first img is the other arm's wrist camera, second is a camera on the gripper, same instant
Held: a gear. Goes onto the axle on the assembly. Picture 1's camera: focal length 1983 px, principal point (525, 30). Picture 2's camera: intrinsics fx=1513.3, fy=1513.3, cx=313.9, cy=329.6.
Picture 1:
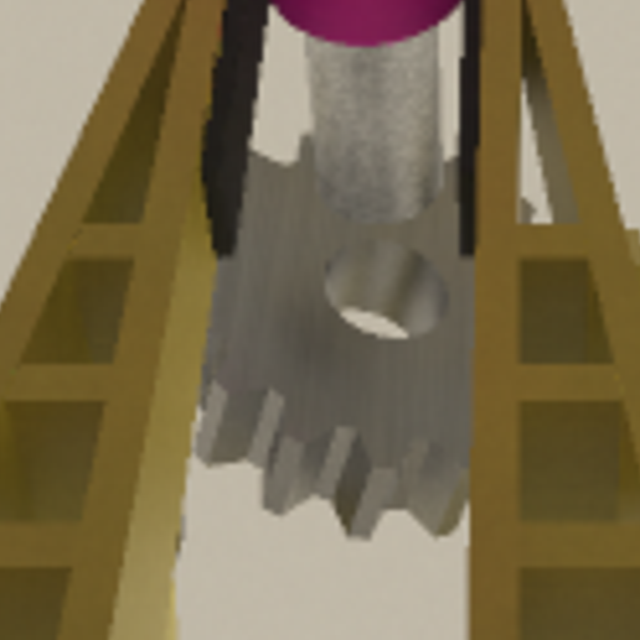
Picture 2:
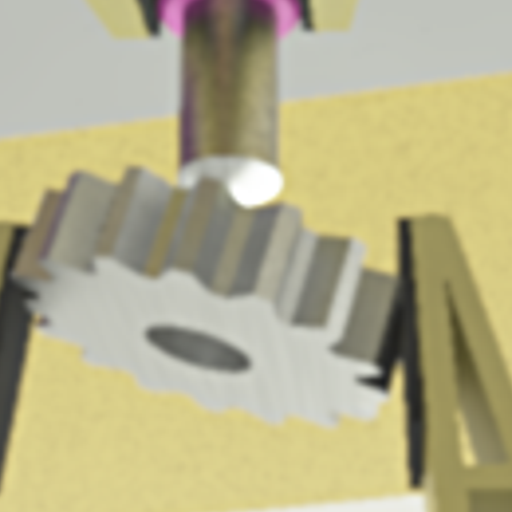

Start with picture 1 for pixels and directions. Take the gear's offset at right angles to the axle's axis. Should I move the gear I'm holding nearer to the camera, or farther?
I should move it farther.
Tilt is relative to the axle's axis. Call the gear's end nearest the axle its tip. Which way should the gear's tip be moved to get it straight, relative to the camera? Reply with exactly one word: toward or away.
away
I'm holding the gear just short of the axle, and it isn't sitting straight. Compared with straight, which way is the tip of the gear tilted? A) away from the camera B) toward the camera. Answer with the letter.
B
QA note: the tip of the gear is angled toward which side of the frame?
Right
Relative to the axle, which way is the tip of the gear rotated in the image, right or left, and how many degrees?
Right, 16 degrees
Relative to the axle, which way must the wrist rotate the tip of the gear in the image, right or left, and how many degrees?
Left, 16 degrees
